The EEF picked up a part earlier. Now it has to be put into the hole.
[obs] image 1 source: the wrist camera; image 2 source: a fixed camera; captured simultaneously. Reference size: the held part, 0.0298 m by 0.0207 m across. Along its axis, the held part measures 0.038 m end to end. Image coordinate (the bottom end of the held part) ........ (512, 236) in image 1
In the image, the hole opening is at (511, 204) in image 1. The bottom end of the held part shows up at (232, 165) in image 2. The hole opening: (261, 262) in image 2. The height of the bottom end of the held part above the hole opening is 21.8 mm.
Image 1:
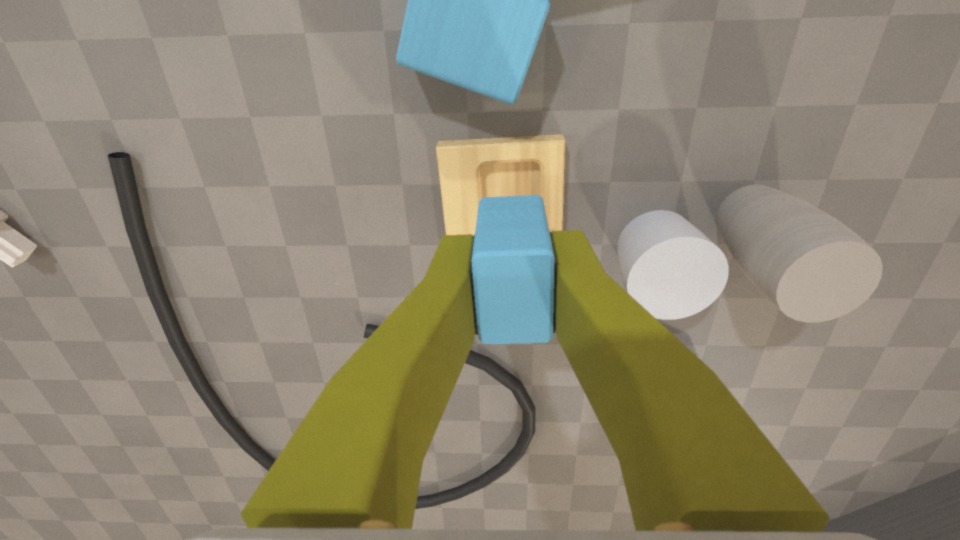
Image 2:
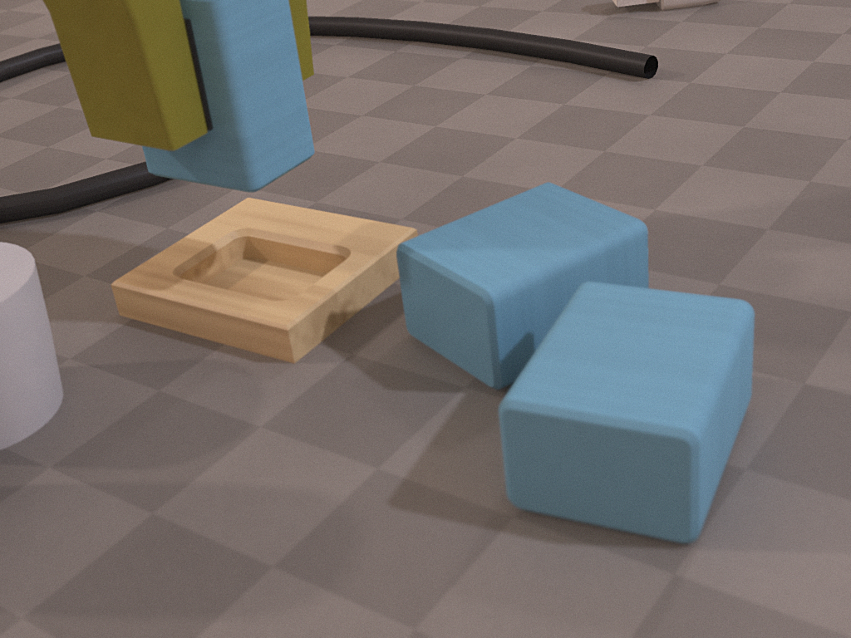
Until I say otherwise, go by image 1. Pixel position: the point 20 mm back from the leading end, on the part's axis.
(513, 267)
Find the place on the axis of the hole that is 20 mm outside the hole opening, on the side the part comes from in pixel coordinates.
(512, 227)
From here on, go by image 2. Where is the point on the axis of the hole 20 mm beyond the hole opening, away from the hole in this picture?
(243, 175)
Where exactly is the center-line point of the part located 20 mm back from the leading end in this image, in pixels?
(211, 70)
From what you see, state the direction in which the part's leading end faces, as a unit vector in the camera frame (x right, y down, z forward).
[0.11, 0.86, 0.50]
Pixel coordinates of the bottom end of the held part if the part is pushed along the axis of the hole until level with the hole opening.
(252, 259)
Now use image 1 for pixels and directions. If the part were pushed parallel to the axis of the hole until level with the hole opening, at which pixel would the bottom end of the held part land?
(511, 210)
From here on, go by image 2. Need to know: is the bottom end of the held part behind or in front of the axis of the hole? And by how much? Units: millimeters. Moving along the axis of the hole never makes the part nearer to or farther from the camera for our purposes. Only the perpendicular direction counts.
2.0 mm behind
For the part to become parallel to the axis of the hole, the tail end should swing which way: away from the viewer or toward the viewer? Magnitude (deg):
0 degrees
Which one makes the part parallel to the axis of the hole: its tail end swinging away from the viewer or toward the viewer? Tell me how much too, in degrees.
0 degrees
